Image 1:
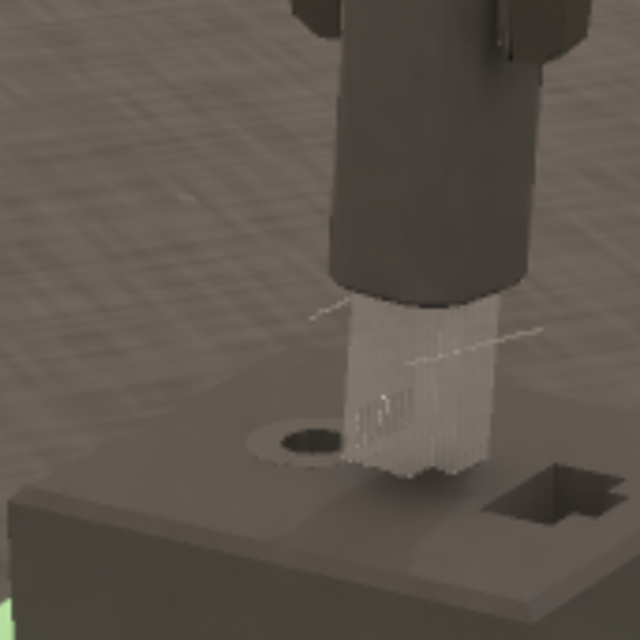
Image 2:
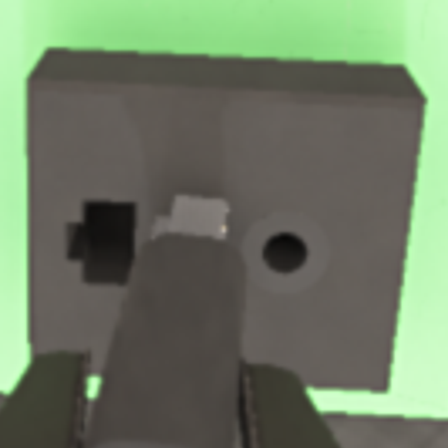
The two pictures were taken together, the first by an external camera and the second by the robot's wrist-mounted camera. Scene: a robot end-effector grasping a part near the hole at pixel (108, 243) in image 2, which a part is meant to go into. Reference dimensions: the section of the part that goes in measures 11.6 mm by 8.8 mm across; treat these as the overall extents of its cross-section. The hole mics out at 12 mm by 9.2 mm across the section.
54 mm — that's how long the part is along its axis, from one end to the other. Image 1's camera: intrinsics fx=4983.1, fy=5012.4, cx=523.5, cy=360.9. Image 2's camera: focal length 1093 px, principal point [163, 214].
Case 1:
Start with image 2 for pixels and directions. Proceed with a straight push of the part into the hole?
No. Tilt the part's tail end 3° right and 4° toward the camera, pivoting on its tip. Roll it 2° counterclockwise, as seen from its tail end. Move the part 11.4 mm left and 3.7 mm away from the camera. Then slide it straight in.
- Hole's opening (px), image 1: [553, 494]
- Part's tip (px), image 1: [415, 452]
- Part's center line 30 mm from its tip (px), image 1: [439, 99]
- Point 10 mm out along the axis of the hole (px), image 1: [552, 378]
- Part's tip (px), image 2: [198, 237]
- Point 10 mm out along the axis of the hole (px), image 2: [100, 275]
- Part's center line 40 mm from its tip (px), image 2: [165, 419]
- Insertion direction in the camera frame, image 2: [0.05, -0.36, 0.93]
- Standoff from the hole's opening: 2.1 mm
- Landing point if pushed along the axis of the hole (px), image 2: [198, 231]
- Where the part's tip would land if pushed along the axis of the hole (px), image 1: [415, 477]
